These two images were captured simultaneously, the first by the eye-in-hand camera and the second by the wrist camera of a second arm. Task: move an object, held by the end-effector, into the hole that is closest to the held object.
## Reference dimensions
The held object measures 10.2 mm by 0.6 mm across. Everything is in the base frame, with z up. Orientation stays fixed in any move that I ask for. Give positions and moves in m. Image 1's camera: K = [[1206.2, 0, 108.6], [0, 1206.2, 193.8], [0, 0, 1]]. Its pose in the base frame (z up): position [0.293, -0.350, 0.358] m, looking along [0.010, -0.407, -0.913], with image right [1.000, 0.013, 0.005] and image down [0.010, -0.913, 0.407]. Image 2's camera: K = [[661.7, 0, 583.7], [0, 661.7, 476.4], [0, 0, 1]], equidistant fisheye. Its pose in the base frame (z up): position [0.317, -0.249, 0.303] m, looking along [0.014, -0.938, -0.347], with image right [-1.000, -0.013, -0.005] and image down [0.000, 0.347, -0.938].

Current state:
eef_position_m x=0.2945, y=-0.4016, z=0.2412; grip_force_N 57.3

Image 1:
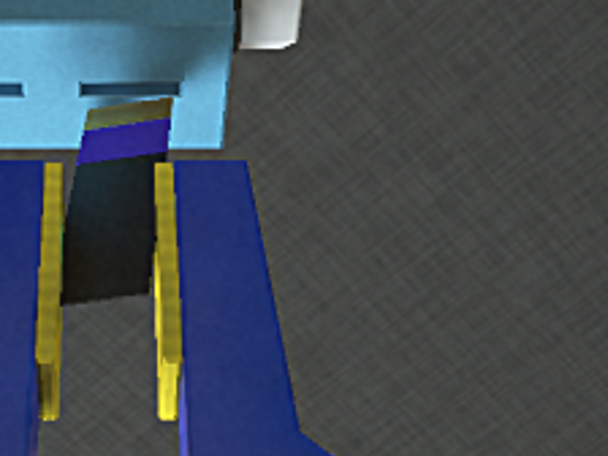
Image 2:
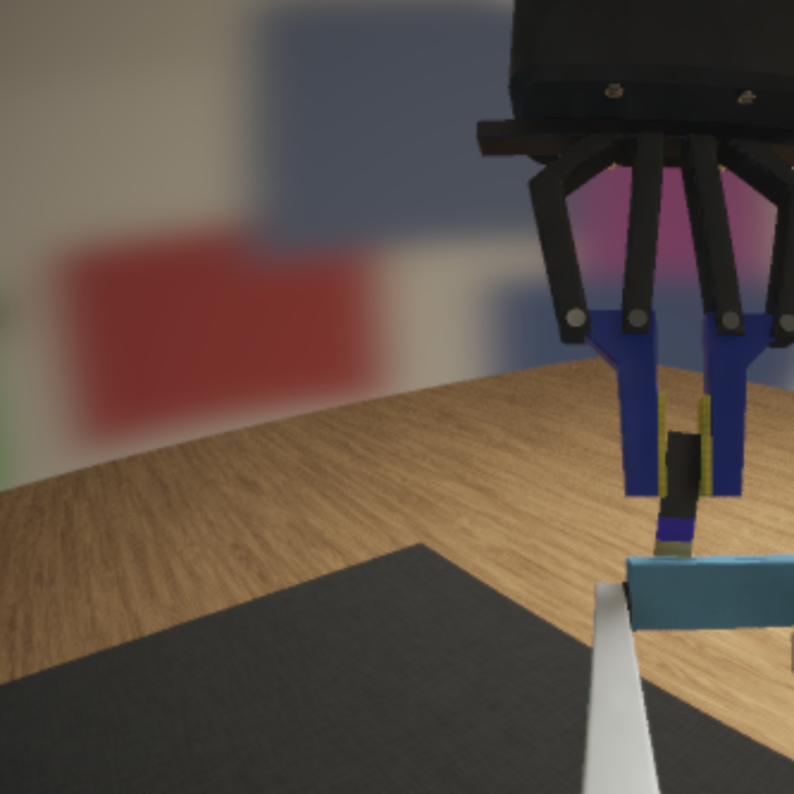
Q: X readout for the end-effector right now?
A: 0.2945

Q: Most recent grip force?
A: 57.3 N
